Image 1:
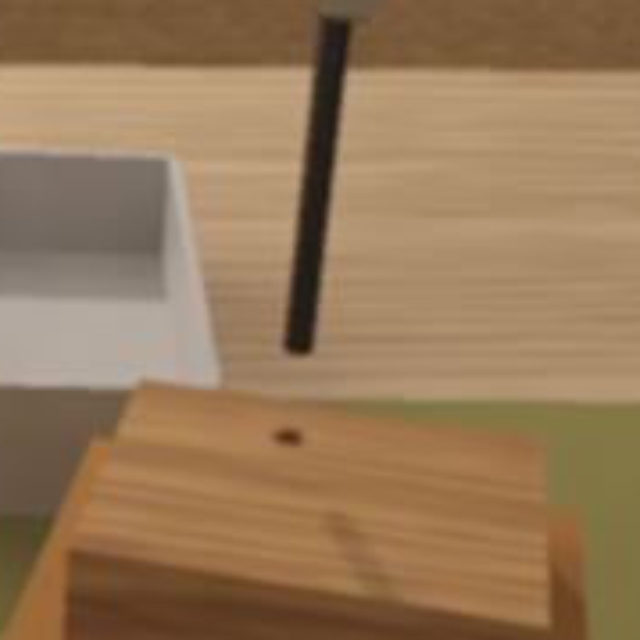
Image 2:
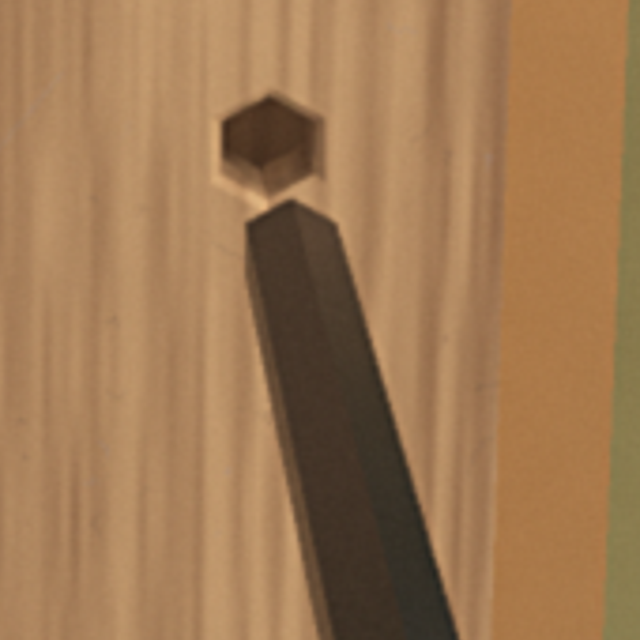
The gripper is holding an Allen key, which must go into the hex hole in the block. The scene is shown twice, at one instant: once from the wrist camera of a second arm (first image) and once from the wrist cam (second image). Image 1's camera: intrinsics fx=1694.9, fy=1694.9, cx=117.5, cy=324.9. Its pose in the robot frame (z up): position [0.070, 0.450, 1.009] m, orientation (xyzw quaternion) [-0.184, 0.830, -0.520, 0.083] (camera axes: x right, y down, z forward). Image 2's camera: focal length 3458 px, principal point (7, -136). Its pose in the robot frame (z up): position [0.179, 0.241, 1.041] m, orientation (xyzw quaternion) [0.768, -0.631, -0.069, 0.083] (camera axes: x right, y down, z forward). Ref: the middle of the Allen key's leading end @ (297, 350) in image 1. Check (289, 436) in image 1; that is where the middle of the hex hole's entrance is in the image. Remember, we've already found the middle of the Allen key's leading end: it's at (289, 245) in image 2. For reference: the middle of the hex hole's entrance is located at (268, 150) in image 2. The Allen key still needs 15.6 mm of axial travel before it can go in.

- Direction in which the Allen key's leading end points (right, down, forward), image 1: [-0.05, 0.89, 0.44]
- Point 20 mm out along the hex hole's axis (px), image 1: (302, 325)
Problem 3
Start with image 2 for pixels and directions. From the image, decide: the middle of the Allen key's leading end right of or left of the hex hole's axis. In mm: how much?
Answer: 0 mm
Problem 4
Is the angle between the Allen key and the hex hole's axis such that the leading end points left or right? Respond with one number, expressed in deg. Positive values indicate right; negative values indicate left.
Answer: 0
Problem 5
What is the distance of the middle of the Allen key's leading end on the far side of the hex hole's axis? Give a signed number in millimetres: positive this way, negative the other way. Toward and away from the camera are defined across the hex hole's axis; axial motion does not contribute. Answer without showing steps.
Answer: 0
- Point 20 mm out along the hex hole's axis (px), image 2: (300, 281)
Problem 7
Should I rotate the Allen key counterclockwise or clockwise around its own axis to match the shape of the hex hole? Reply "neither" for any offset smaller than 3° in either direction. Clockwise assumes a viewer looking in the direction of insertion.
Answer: neither
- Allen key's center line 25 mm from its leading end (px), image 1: (314, 203)
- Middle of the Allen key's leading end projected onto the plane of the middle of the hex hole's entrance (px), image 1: (288, 436)
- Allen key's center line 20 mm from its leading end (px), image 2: (329, 404)
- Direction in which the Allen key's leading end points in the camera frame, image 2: [0.00, -0.21, 0.98]
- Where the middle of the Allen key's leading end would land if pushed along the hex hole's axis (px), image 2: (266, 146)
